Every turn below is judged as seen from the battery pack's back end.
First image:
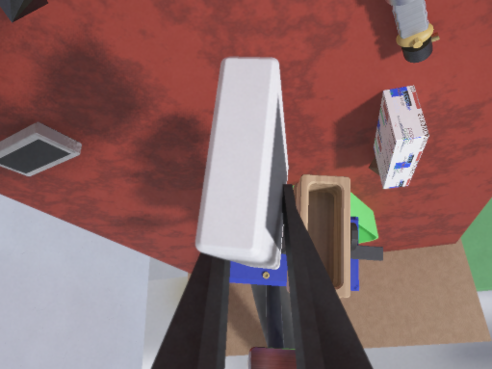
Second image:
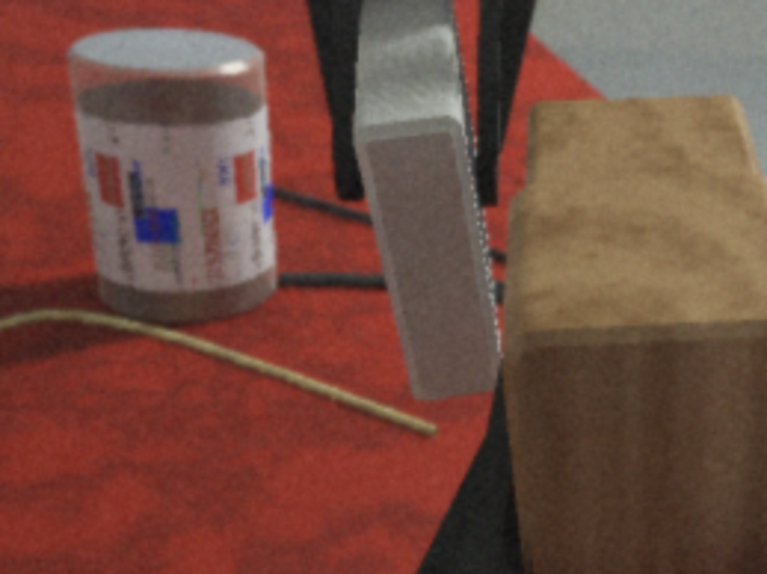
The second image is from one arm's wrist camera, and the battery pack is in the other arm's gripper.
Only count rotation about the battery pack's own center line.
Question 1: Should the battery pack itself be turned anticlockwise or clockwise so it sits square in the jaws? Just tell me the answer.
Anticlockwise

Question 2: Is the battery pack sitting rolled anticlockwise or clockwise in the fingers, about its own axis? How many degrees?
7° clockwise

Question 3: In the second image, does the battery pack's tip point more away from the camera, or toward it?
Toward
